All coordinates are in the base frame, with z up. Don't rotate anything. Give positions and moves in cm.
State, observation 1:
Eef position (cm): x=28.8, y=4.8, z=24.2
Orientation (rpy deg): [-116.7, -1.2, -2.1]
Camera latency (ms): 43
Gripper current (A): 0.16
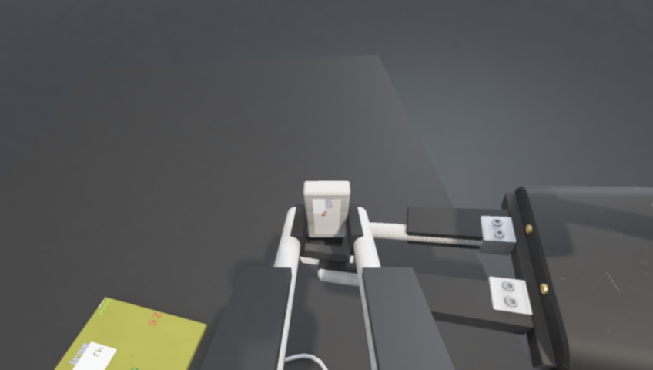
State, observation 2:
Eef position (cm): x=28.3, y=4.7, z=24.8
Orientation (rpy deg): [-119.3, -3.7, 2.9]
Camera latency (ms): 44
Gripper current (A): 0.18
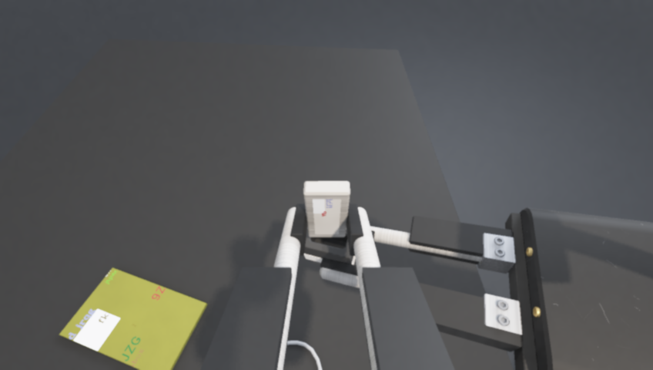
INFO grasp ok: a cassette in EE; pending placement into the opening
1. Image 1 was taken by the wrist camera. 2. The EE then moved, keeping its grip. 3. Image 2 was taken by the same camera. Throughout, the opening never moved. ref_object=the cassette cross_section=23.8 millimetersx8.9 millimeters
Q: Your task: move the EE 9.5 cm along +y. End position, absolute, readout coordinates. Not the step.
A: x=28.3, y=14.2, z=24.8
